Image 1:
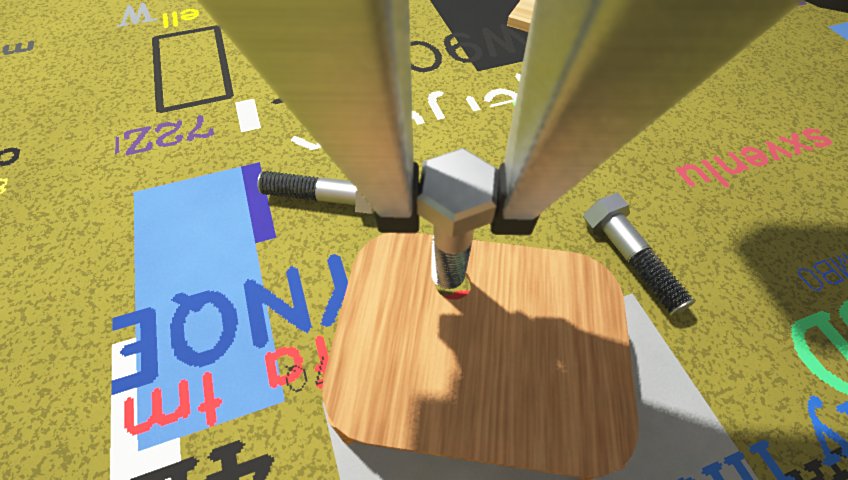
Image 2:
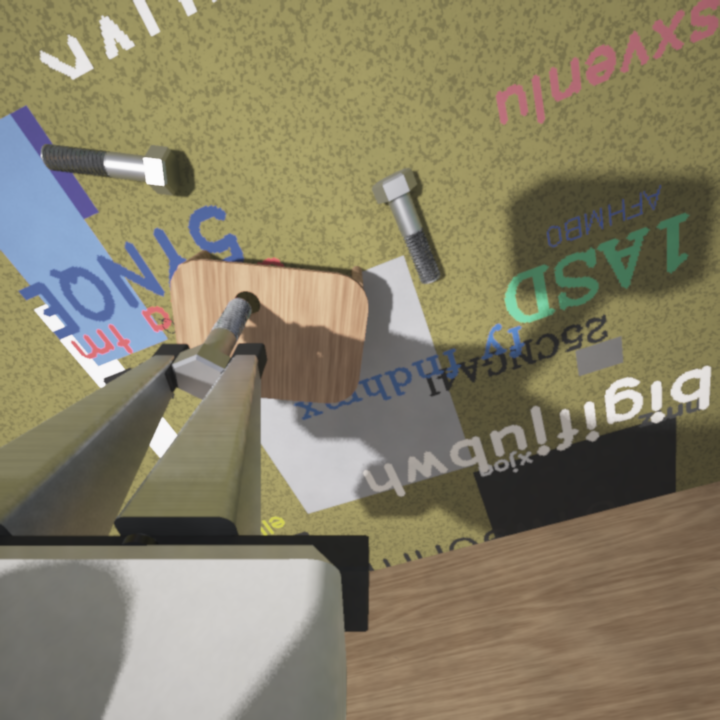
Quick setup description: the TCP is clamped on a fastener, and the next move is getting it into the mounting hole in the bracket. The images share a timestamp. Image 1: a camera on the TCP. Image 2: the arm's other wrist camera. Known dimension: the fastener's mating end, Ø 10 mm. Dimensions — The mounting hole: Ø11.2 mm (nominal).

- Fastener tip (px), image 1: [448, 274]
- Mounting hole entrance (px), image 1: [453, 283]
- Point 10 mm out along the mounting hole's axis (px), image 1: [455, 266]
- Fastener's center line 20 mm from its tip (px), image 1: [452, 243]
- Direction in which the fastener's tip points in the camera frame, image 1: [0.01, 0.45, 0.89]
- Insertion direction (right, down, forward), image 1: [-0.02, 0.55, 0.84]
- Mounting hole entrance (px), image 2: [247, 303]
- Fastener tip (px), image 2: [239, 308]
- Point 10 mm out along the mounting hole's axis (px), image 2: [241, 312]
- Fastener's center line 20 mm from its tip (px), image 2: [225, 333]
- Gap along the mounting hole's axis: 0.0055 m
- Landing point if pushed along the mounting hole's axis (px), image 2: [243, 303]
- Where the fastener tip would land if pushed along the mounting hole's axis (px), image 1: [447, 283]
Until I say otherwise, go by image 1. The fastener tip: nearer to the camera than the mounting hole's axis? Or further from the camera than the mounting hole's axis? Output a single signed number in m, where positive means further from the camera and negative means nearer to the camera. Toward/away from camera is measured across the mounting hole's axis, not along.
-0.0003
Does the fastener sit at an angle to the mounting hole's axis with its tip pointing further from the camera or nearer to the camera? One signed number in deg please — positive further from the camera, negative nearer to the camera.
6
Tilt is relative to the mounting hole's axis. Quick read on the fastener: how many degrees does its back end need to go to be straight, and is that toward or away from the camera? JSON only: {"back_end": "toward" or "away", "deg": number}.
{"back_end": "away", "deg": 6}
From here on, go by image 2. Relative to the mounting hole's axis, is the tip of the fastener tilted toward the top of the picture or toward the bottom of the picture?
Up
